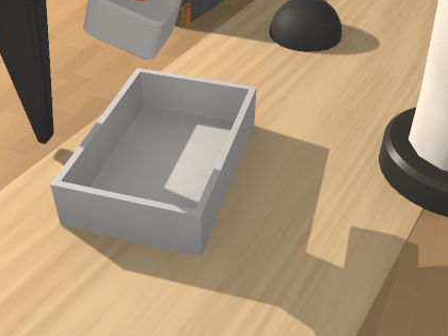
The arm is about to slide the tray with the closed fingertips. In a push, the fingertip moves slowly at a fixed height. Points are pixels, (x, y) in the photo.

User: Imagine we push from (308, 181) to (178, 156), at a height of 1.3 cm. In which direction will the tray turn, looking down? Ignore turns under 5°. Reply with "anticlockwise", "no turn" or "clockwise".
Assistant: no turn
